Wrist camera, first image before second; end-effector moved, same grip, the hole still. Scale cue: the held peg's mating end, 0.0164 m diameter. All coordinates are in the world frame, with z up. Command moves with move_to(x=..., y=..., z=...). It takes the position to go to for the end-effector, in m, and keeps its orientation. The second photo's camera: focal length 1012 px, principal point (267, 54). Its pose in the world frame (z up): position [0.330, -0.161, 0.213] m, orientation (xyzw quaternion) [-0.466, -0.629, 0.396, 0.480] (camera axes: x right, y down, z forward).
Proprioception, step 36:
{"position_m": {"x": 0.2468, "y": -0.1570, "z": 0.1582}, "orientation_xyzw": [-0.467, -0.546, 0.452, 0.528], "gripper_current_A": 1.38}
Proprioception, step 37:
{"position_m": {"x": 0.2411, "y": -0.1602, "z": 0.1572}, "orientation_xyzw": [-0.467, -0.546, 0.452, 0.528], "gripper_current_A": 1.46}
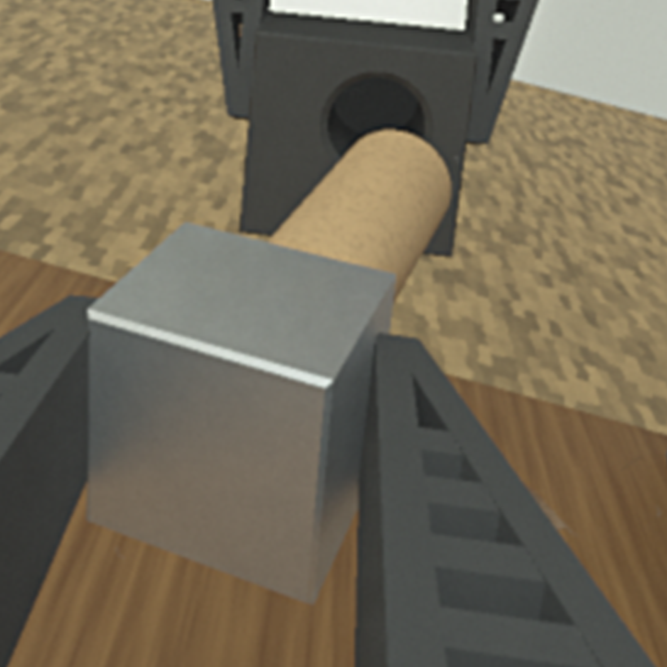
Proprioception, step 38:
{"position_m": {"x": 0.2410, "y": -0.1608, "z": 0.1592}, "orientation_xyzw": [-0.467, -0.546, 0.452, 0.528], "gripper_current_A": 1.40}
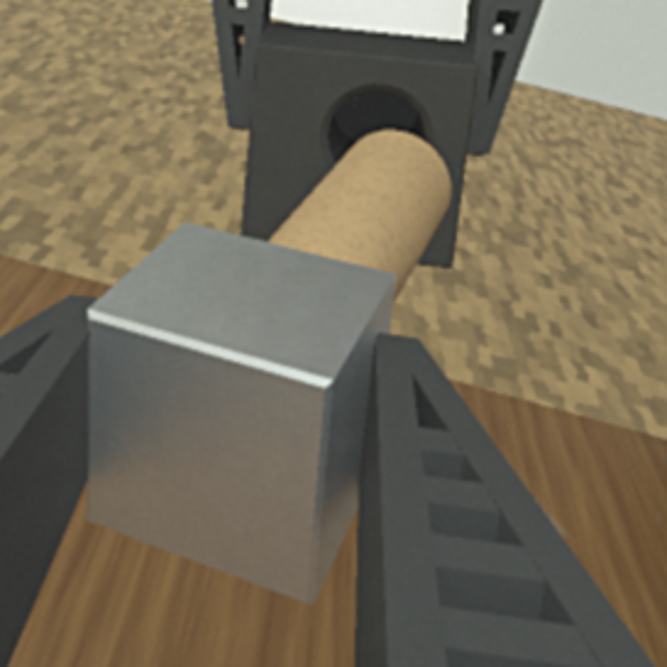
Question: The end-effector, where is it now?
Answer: {"x": 0.2410, "y": -0.1608, "z": 0.1592}

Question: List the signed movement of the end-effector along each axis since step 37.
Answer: {"x": -0.0001, "y": -0.0006, "z": 0.0020}

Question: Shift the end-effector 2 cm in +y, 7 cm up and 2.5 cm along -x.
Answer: move_to(x=0.2160, y=-0.1408, z=0.2292)
